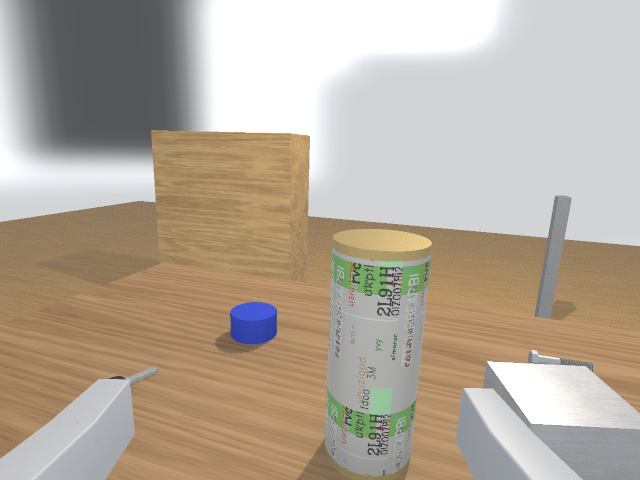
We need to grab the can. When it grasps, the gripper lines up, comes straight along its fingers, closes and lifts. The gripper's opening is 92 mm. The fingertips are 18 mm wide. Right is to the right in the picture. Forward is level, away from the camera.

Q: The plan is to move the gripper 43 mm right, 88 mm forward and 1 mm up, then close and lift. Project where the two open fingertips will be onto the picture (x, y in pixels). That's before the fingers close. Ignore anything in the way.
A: [299, 293] and [481, 298]

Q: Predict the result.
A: It slips out as the fingers close.

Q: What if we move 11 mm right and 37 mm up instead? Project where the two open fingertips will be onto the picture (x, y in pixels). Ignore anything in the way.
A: [165, 284] and [518, 294]

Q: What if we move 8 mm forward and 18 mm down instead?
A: [149, 439] and [443, 446]

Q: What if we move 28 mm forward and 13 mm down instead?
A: [171, 389] and [428, 395]
